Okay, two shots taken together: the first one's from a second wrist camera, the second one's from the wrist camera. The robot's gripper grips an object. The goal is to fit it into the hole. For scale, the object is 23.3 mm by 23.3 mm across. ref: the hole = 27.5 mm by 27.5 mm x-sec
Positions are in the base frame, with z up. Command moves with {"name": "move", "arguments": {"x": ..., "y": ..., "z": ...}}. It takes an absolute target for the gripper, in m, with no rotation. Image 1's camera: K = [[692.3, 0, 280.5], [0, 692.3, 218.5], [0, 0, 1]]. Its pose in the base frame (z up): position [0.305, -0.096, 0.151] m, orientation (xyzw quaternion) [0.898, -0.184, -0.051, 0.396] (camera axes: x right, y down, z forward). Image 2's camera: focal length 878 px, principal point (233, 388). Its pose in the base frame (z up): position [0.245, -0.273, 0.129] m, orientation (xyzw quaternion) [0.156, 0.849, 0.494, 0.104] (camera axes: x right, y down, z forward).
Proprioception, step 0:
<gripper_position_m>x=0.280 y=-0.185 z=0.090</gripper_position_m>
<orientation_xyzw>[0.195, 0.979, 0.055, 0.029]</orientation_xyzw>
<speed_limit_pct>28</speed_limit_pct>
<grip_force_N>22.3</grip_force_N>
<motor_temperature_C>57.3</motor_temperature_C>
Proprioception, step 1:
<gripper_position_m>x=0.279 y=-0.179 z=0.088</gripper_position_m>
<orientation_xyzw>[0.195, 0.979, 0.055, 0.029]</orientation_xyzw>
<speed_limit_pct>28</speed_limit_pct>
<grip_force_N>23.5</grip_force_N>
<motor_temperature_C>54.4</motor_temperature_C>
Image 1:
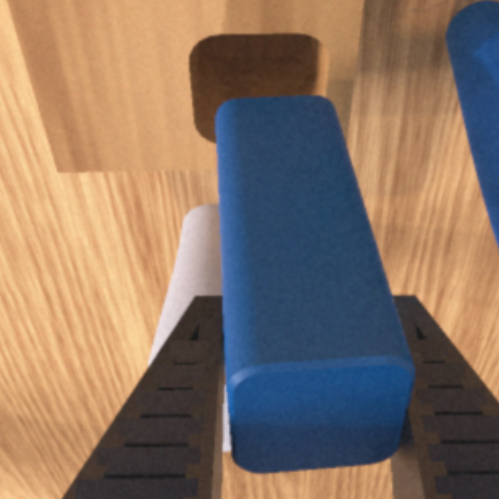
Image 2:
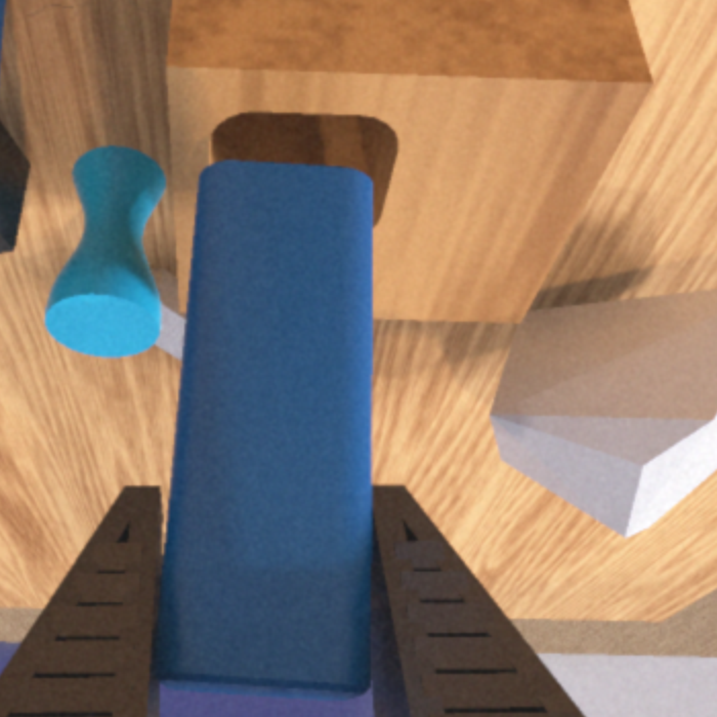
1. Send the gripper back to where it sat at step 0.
{"name": "move", "arguments": {"x": 0.280, "y": -0.185, "z": 0.090}}
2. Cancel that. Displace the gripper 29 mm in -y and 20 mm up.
{"name": "move", "arguments": {"x": 0.279, "y": -0.208, "z": 0.108}}
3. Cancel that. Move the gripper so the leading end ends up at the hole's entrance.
{"name": "move", "arguments": {"x": 0.278, "y": -0.173, "z": 0.078}}
